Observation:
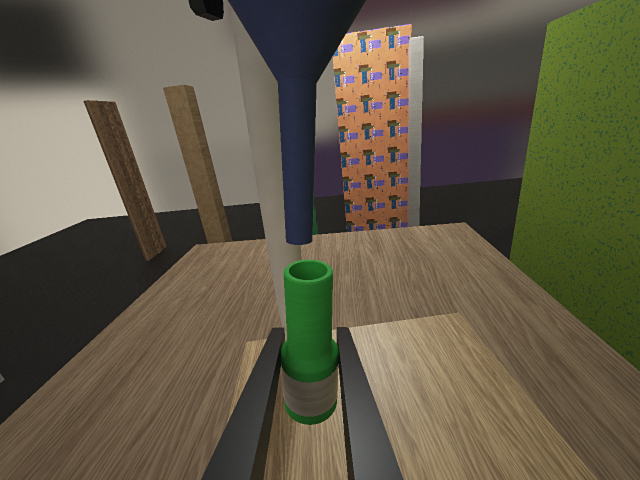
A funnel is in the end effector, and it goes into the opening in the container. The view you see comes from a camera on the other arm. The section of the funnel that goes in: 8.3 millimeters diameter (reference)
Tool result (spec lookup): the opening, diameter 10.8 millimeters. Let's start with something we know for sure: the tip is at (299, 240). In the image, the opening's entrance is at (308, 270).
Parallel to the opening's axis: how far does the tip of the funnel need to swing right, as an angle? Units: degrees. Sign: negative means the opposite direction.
1

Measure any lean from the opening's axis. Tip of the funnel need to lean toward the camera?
No

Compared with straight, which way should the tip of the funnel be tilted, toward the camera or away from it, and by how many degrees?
Away from the camera, 5°

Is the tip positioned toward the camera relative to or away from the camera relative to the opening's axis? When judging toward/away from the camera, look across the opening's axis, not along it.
Toward

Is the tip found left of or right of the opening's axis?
Left

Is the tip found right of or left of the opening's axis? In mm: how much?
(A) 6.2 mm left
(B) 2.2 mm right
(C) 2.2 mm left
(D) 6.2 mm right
C
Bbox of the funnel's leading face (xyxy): [285, 236, 312, 244]
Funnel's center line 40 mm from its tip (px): (296, 59)
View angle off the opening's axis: 61°
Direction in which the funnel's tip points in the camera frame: [-0.01, 0.95, 0.31]
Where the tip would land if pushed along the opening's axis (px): (300, 277)
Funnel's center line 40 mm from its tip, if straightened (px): (293, 55)
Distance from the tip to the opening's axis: 4.4 mm
